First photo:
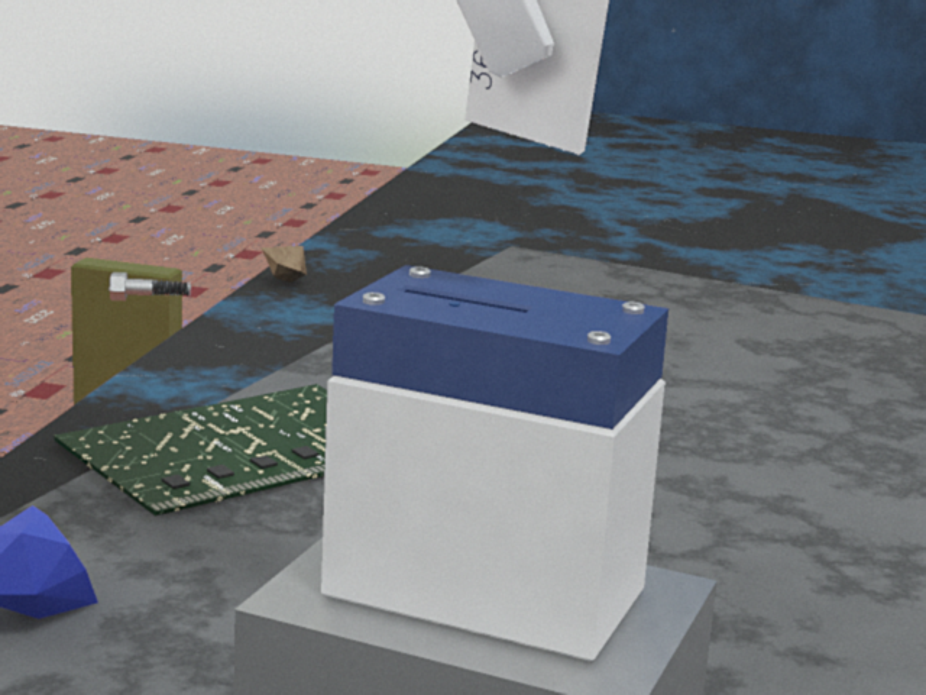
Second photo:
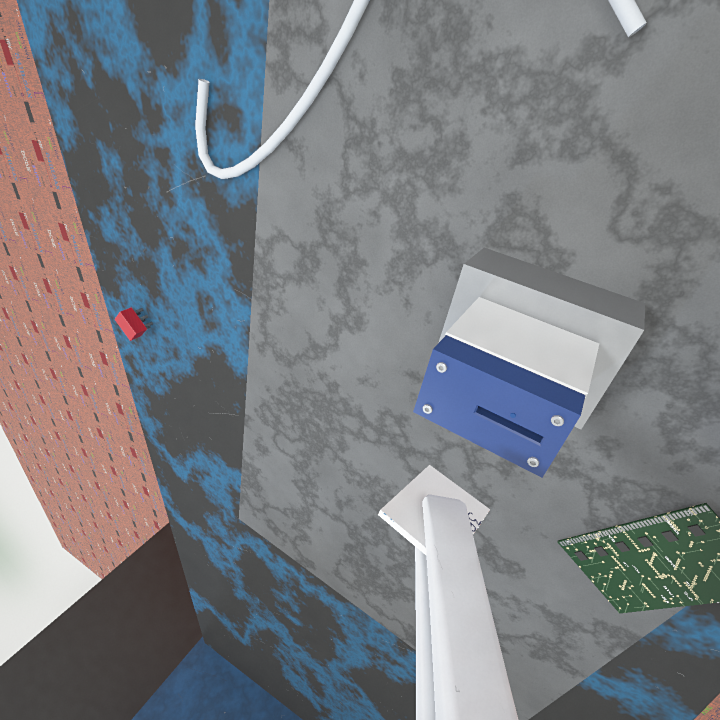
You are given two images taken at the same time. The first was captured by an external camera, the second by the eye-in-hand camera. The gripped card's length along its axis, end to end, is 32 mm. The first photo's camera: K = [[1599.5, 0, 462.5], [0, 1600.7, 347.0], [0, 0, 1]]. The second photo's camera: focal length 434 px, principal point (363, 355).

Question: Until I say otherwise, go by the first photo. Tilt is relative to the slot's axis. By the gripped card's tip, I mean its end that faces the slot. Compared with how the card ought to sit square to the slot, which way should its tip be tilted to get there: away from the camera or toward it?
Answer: Toward it

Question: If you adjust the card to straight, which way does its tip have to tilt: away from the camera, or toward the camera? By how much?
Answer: Toward the camera, 12 degrees

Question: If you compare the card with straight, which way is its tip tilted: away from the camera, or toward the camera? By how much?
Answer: Away from the camera, 12 degrees

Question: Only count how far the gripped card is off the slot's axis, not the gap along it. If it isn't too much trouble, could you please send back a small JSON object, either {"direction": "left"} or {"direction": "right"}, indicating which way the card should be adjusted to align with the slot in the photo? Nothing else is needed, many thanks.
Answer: {"direction": "left"}

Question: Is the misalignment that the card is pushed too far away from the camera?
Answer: Yes

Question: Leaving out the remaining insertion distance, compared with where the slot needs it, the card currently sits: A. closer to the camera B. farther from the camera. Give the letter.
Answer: B

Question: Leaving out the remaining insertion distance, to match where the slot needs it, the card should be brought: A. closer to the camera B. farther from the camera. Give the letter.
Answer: A

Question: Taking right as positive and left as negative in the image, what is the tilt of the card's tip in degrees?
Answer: -4°

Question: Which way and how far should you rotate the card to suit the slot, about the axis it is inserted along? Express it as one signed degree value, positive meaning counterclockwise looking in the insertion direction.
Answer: +3°

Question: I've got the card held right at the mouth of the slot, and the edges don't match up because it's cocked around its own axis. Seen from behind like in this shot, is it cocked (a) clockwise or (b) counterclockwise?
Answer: a
